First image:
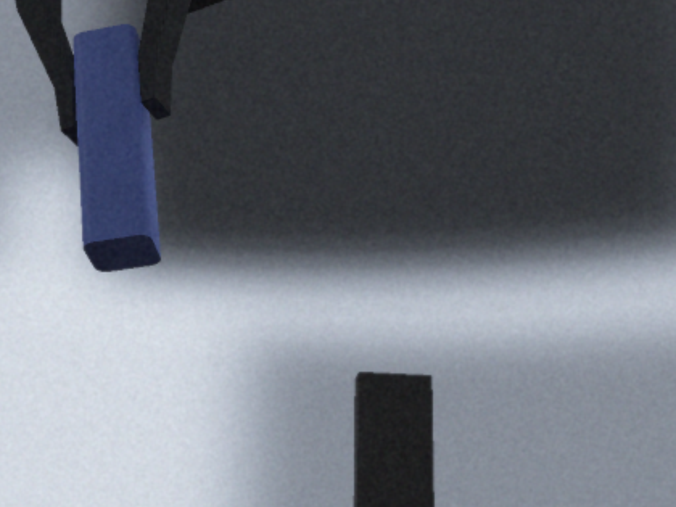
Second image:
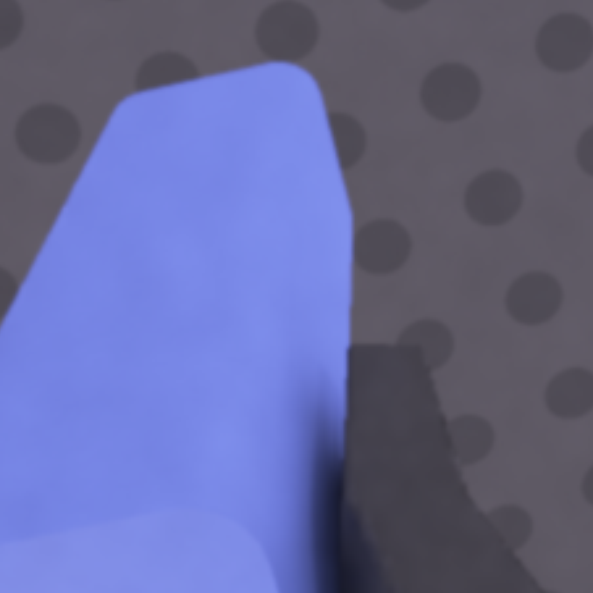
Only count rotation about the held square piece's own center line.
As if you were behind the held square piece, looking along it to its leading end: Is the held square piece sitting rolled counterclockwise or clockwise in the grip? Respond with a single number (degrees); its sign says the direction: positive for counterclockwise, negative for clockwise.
15

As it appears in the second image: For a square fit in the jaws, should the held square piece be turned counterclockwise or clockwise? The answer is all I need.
clockwise

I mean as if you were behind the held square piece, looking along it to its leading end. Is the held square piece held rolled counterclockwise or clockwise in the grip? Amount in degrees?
15° counterclockwise

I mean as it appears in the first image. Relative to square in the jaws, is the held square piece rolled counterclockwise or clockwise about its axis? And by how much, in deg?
15° clockwise
